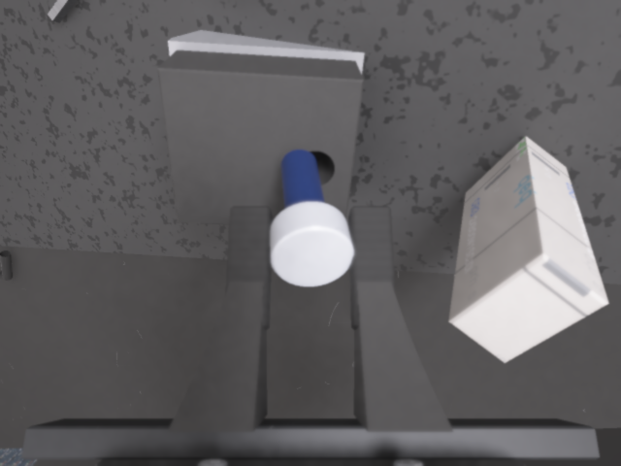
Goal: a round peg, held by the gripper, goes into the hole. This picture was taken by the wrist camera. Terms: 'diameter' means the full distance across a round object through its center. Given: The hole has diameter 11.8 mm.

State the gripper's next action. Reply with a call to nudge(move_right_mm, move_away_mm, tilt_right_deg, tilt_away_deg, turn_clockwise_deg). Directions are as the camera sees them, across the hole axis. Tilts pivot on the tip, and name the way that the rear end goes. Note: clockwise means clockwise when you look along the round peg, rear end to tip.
nudge(4.8, 2.7, -5, -7, 0)
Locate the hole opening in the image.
(315, 169)
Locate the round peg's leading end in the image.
(298, 164)
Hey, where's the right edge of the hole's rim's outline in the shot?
(334, 168)
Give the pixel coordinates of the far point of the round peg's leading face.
(299, 179)
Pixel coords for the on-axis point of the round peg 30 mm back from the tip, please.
(308, 232)
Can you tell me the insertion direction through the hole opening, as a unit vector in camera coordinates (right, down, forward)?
[-0.02, -0.56, 0.83]
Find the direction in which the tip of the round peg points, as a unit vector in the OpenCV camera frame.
[-0.10, -0.66, 0.75]
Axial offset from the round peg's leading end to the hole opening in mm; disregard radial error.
2.6 mm
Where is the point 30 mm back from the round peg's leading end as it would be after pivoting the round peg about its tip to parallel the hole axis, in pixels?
(298, 220)
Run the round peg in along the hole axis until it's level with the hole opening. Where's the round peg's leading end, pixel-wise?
(298, 161)
